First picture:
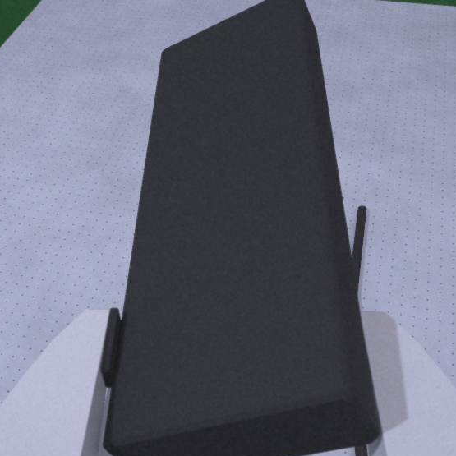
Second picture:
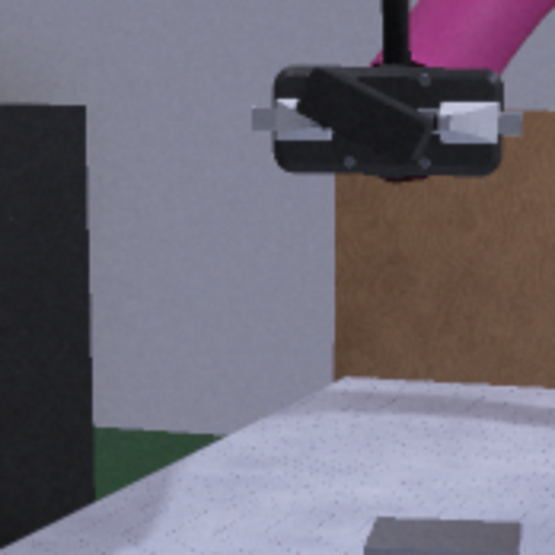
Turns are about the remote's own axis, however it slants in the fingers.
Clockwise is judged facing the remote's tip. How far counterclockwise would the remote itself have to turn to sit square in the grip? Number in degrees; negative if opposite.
26

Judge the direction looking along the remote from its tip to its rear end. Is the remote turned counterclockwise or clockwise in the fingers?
clockwise
